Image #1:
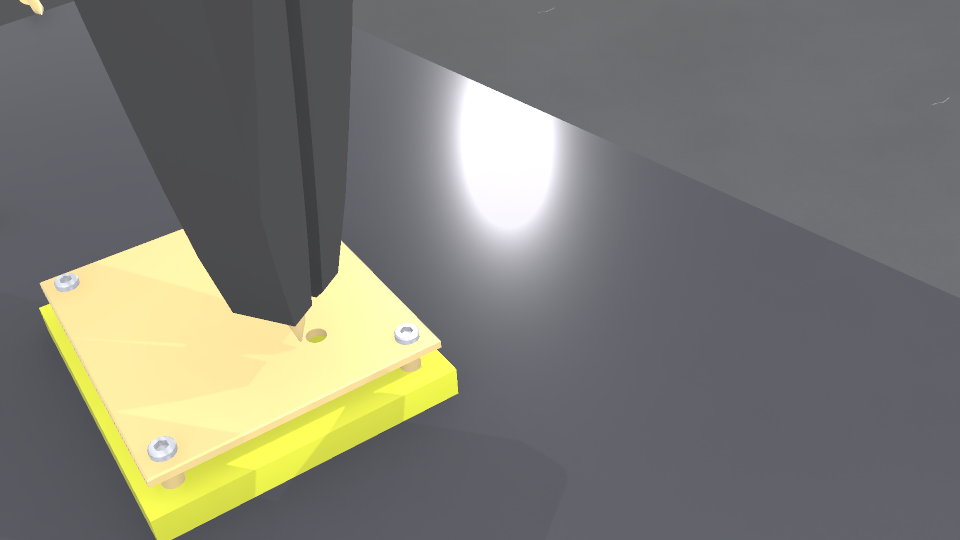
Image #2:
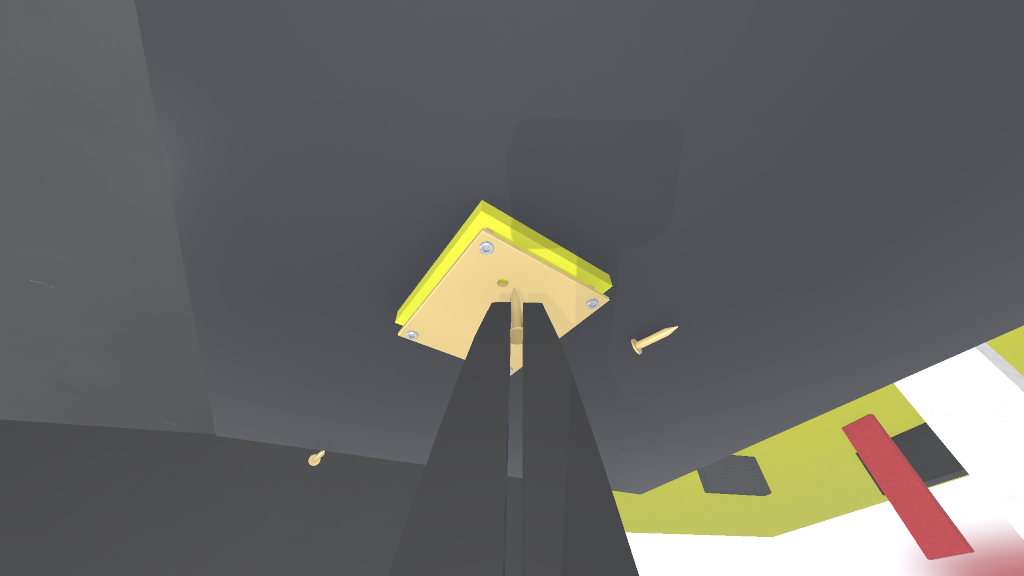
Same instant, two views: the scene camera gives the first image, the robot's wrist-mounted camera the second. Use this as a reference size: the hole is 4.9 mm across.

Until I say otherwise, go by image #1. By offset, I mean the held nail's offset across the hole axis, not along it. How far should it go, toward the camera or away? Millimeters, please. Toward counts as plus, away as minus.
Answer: -3.2 mm
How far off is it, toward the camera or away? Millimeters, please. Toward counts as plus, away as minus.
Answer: +3.2 mm
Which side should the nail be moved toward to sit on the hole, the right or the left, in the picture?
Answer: right
